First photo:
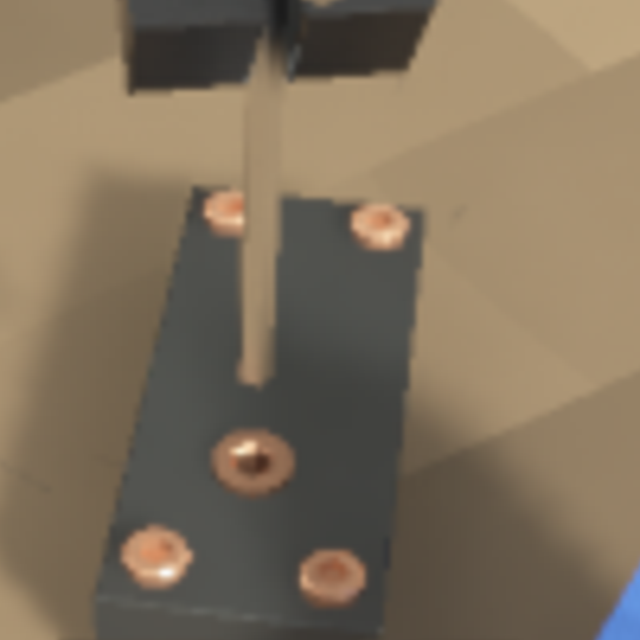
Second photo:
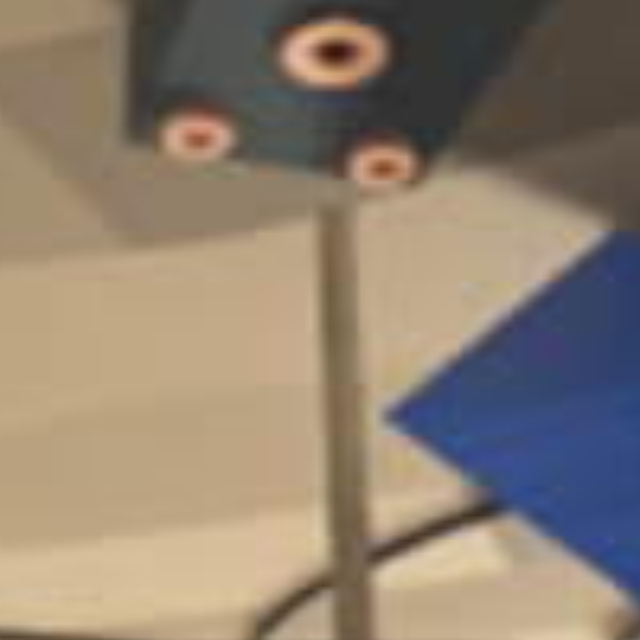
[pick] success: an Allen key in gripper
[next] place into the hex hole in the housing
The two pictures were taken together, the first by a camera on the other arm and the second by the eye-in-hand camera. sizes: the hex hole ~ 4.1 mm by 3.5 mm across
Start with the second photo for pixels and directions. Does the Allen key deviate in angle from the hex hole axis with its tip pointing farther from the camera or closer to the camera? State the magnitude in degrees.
farther, 1°
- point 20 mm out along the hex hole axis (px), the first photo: [257, 323]
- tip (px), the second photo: [334, 213]
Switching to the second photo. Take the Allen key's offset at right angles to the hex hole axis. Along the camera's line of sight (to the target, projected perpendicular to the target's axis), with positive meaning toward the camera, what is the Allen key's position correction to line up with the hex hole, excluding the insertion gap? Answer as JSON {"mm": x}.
{"mm": 2}
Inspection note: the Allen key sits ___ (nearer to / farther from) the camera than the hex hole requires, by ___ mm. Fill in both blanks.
Farther from, 2 mm
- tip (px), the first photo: [254, 375]
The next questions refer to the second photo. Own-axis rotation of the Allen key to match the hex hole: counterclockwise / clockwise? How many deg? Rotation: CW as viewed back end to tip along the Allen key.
Hard to tell from this view: somewhere between 43° clockwise and 16° counterclockwise. A closer look or another angle would help.
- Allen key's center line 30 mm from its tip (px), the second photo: [350, 561]
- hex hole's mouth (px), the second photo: [335, 54]
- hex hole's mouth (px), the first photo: [253, 460]
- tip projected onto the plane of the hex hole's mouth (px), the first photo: [251, 471]
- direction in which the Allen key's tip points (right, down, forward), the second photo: [-0.01, -0.90, 0.44]
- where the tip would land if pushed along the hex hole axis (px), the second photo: [329, 66]
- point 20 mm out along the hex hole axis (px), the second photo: [343, 263]
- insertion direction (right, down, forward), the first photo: [0.02, 0.70, 0.72]
